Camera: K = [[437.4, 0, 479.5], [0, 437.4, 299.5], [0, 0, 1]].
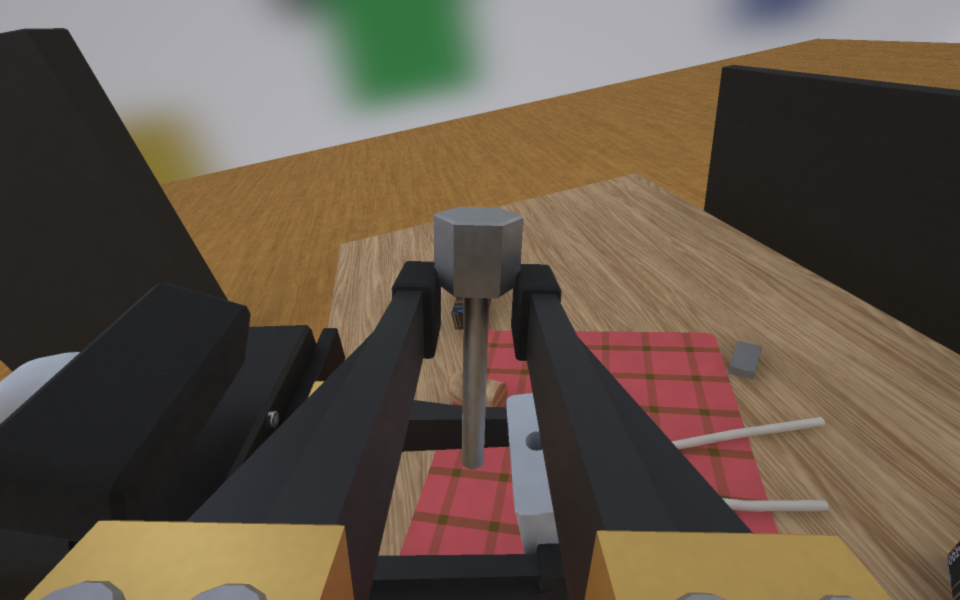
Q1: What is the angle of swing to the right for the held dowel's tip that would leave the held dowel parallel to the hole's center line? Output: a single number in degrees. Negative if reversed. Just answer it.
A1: +12

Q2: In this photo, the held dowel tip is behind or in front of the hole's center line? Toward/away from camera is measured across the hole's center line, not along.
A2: In front

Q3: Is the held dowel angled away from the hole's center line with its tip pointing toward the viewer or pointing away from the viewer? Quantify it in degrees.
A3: Toward, 11°

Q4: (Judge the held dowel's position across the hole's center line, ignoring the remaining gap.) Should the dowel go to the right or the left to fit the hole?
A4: It should go to the right.

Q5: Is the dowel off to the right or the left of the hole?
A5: It's off to the left.
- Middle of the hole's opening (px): (536, 440)
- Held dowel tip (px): (472, 463)
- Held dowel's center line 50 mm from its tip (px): (477, 269)
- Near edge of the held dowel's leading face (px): (473, 469)
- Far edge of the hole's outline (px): (534, 431)
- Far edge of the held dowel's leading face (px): (471, 457)
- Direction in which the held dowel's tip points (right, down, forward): [-0.03, 0.92, 0.38]
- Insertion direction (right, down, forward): [0.16, 0.81, 0.56]
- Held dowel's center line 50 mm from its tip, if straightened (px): (424, 297)
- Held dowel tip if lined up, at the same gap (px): (536, 439)
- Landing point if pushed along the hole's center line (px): (473, 465)
